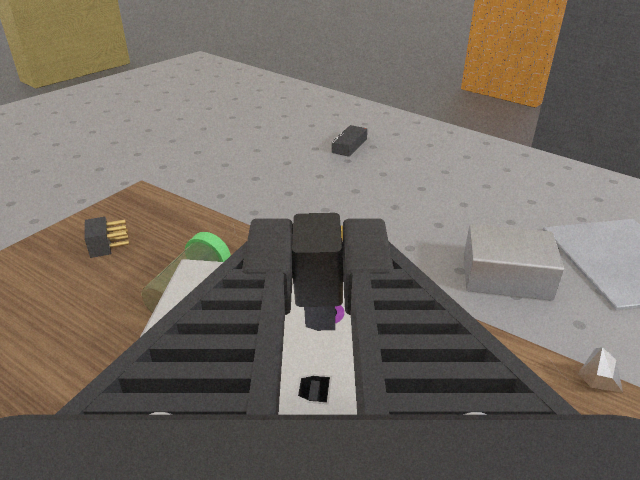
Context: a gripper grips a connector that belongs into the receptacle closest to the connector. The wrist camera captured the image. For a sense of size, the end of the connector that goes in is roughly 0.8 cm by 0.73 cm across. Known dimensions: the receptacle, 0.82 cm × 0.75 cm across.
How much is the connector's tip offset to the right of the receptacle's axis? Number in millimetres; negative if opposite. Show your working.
Lower end at (320, 318), receptacle at (313, 388)
Gap along the axis ≈ 19.0 mm
Pushed straight in, it lands at (320, 370)
Its miss has a component of 6.2 px right
Scale that way ≈ 3.79 px/mm
Offset = 6.2 / 3.79 = 1.6 mm
Answer: 1.6
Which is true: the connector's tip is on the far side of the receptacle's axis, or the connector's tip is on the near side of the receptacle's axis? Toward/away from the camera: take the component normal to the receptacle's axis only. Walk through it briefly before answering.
Lower end at (320, 318), receptacle at (313, 388)
Gap along the axis ≈ 19.0 mm
Pushed straight in, it lands at (320, 370)
Its miss has a component of 18.1 px to the far side
Scale that way ≈ 2.97 px/mm
Offset = 18.1 / 2.97 = 6.1 mm
Answer: Far side
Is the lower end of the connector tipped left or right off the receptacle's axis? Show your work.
Lower end at (320, 318)
20 mm back along its center line: (318, 262)
If it were straight, that would be at (320, 253)
The difference has a component of 2.7 px left
At about 4.45 px/mm, that's 2.7 / 4.45 = 0.6 mm
Its upper end leans asin(0.6 / 20) = 2° that way, so its lower end points right
Answer: Right
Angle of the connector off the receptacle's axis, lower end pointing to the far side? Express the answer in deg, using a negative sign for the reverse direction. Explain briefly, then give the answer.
If it were straight, the connector would be seen about 47° from end-on
It's seen about 38° from end-on
Its upper end leans 47 - 38 = 9° to the near side, so its lower end points to the far side
Answer: 9
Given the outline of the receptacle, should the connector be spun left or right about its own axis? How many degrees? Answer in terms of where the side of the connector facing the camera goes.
7 degrees left
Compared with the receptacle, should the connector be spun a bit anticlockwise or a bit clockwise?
clockwise
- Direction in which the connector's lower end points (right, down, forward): [0.03, 0.72, 0.69]
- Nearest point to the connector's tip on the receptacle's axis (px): (313, 335)
